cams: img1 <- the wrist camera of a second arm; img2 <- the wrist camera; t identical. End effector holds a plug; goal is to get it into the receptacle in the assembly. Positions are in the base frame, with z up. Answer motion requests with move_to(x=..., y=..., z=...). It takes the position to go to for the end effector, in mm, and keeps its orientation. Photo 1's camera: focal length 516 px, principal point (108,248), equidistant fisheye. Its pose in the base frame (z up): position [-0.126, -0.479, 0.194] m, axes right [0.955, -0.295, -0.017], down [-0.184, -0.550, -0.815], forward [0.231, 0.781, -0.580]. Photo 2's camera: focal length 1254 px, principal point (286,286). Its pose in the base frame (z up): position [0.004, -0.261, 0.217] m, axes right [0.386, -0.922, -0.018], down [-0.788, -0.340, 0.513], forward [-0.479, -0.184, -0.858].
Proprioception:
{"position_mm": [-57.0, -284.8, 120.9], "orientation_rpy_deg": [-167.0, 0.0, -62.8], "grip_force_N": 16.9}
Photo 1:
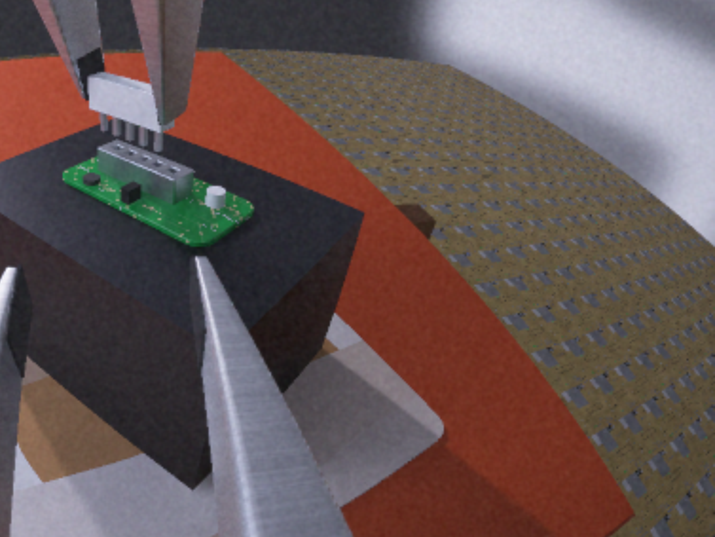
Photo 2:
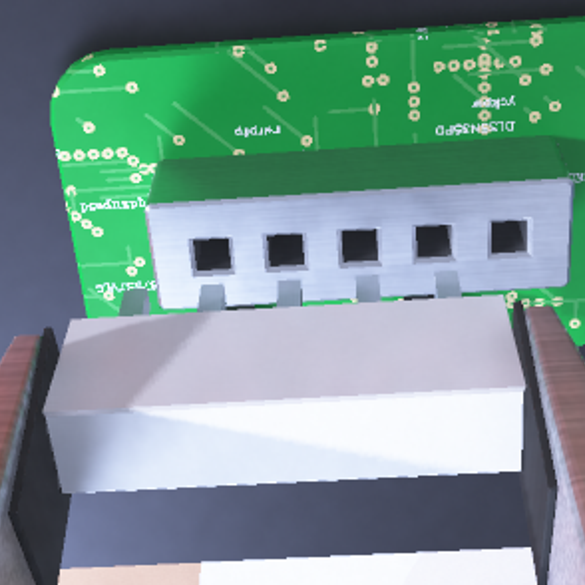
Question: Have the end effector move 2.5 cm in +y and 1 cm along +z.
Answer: move_to(x=-57.0, y=-259.8, z=130.9)
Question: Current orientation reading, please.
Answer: [-167.0, 0.0, -62.8]
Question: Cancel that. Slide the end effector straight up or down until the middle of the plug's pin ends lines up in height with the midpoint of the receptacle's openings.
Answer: move_to(x=-57.0, y=-284.8, z=114.4)
